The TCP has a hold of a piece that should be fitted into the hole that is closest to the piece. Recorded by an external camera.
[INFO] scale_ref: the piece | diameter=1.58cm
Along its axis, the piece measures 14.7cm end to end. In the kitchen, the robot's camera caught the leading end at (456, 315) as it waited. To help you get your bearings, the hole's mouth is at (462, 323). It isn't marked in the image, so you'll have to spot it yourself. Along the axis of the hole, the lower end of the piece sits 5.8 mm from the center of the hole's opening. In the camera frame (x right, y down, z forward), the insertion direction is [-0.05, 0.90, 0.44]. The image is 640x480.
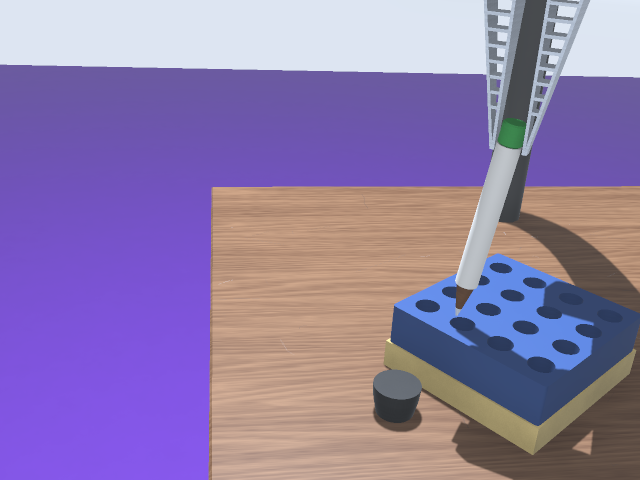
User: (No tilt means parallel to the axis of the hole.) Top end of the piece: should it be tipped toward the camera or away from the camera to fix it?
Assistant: away
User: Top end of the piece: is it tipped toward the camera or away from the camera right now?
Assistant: toward
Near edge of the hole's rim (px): (461, 330)
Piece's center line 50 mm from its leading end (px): (474, 255)
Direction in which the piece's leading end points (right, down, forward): [-0.16, 0.86, 0.49]
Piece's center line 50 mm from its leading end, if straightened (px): (466, 252)
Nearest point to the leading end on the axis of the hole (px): (463, 317)
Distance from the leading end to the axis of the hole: 5 mm
